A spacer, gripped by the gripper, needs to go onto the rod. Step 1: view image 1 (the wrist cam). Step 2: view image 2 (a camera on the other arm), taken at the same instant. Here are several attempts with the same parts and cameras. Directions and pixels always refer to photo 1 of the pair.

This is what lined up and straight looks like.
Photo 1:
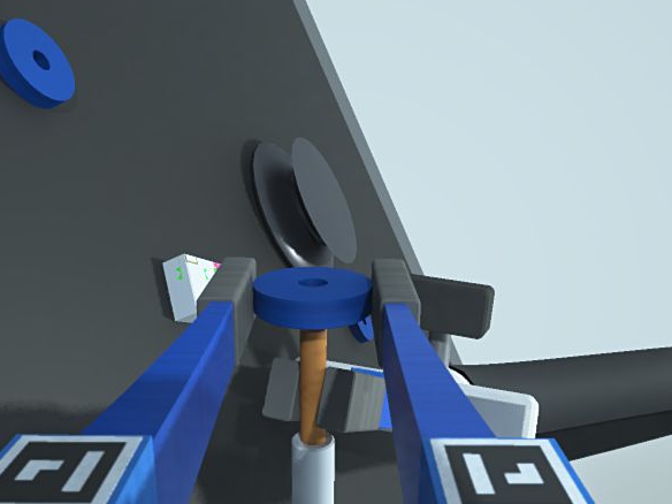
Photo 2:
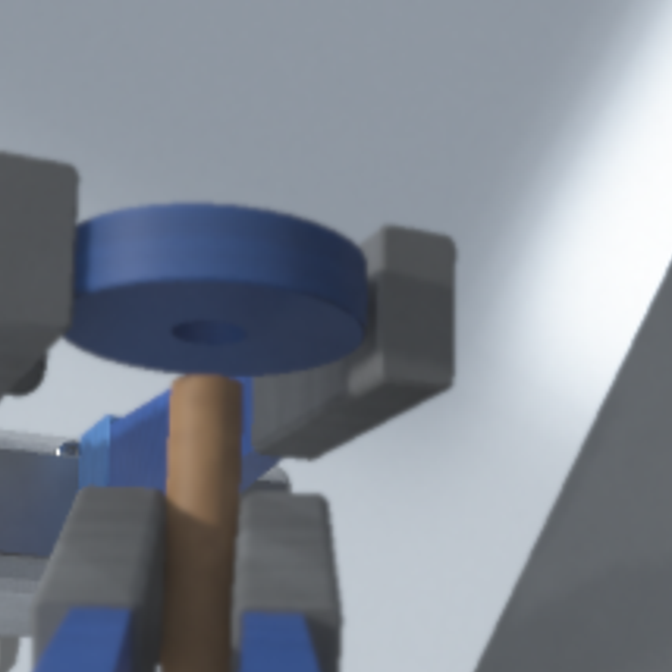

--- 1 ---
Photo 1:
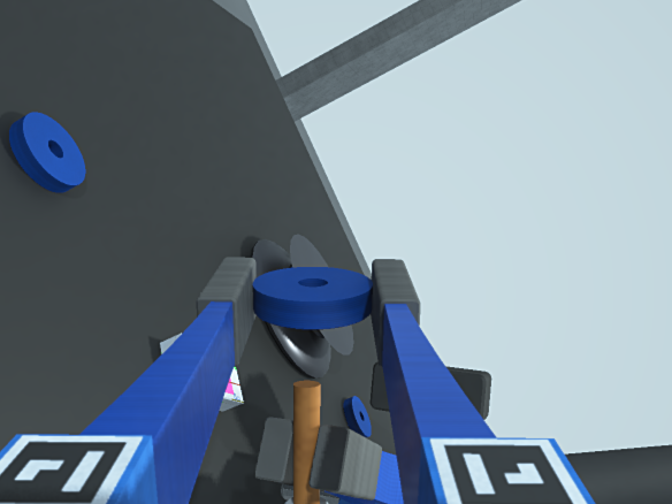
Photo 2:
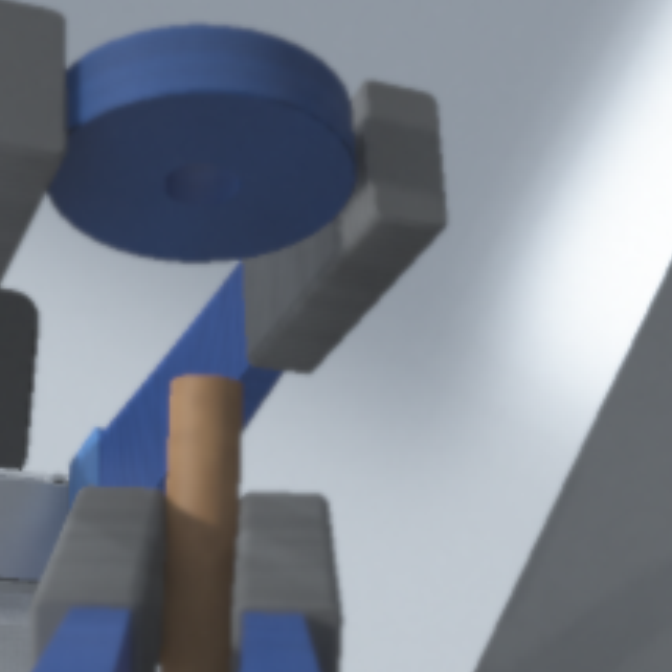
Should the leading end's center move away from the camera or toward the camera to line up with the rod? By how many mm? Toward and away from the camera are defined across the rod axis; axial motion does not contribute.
1 mm toward

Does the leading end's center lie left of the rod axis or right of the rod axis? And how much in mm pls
2 mm right

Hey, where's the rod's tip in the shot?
(306,384)

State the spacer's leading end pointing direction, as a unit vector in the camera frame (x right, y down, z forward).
[-0.01, 0.95, 0.31]

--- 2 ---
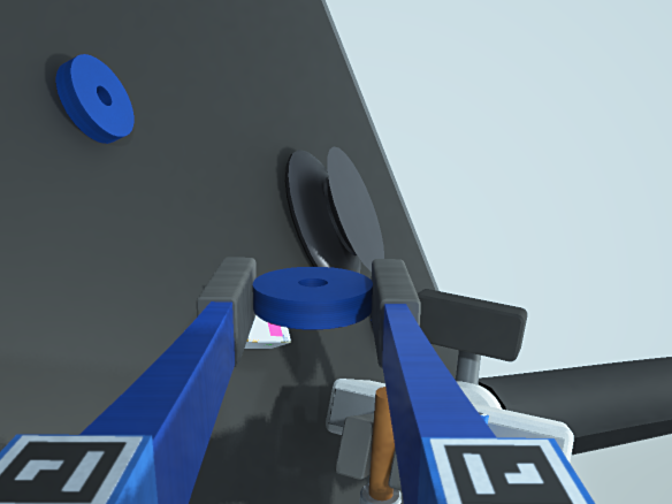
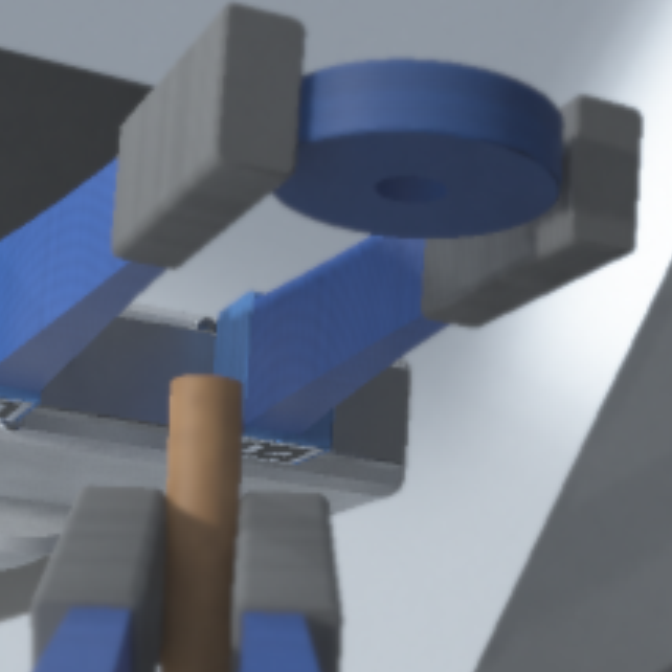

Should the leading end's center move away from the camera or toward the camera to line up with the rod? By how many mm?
0 mm

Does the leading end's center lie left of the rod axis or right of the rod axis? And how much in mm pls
23 mm left

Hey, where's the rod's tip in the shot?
(388,393)

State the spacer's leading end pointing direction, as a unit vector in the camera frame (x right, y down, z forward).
[-0.01, 0.95, 0.31]

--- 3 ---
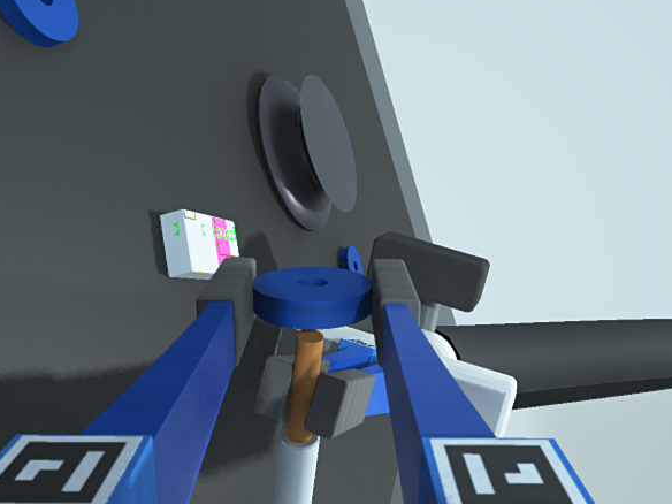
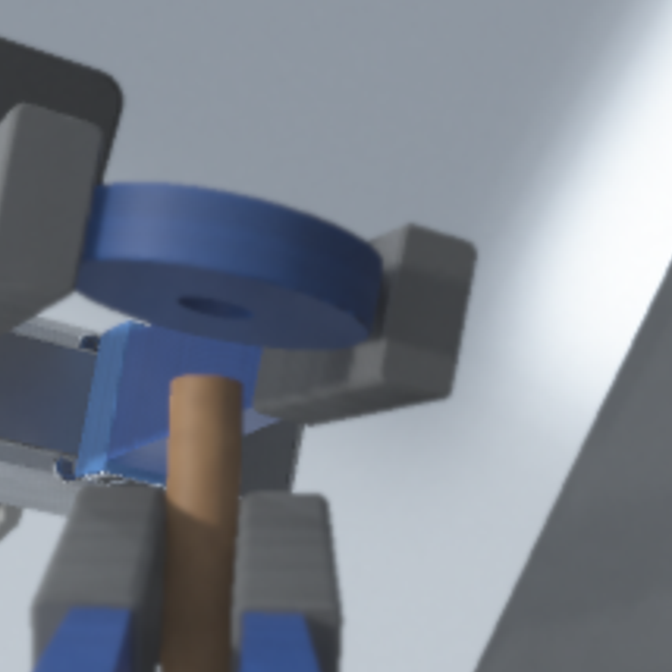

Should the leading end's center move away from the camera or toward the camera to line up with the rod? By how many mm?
1 mm toward

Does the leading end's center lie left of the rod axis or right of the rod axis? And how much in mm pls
0 mm

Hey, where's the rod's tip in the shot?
(310,335)

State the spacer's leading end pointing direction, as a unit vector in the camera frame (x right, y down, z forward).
[-0.01, 0.95, 0.31]

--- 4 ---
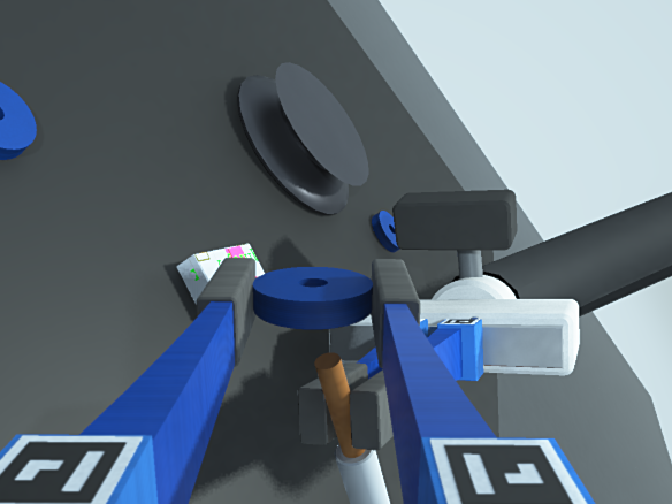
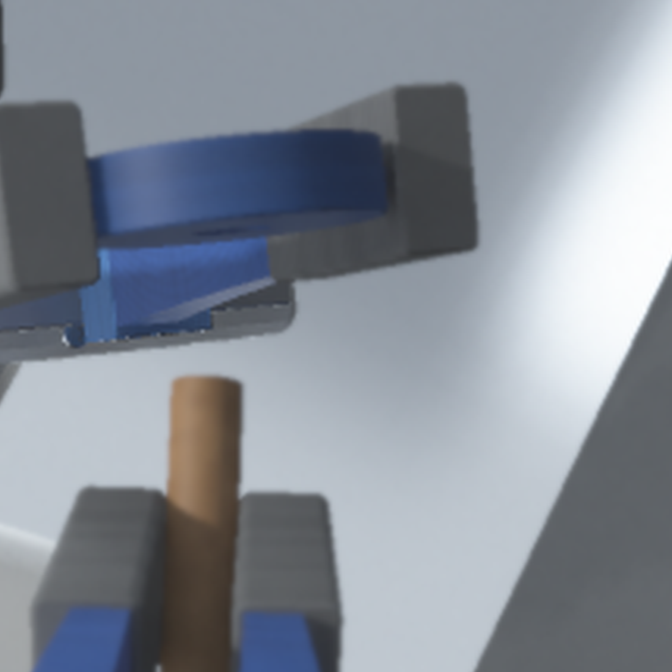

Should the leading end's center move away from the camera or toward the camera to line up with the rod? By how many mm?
4 mm toward

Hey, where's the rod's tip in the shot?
(327,360)

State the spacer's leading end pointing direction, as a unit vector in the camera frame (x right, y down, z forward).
[-0.01, 0.95, 0.31]

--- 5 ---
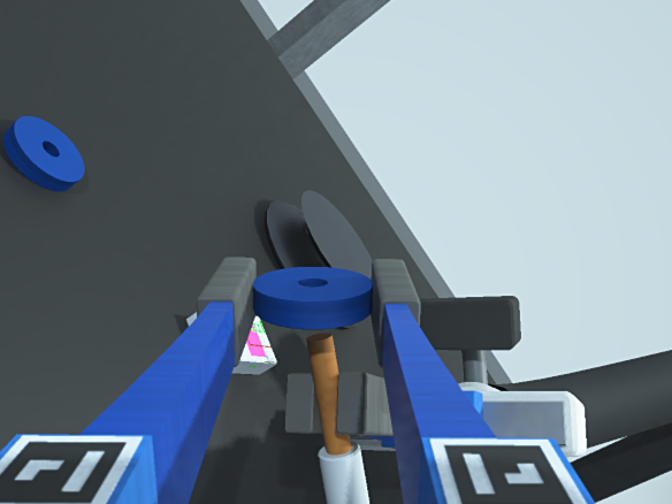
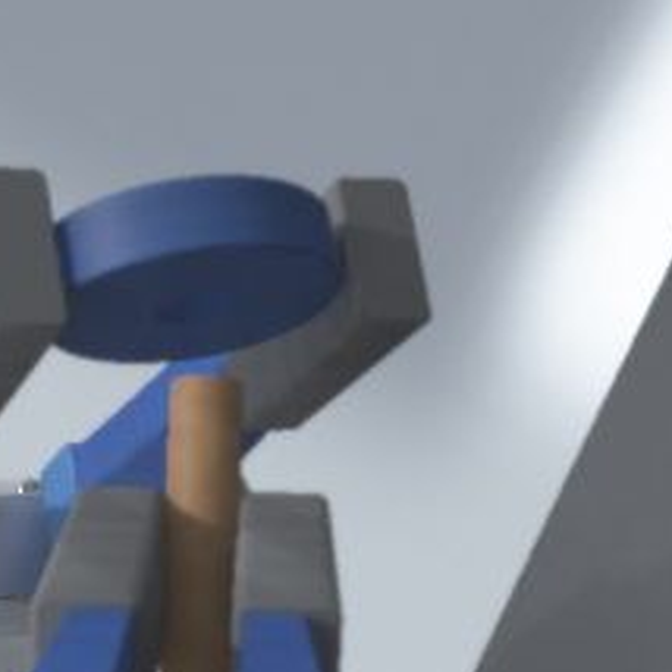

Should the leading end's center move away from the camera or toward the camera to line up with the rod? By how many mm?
5 mm away

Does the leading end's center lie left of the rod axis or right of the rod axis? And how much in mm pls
0 mm

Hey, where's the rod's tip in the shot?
(319,336)

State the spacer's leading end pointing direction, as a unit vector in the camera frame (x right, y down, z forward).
[-0.01, 0.95, 0.31]
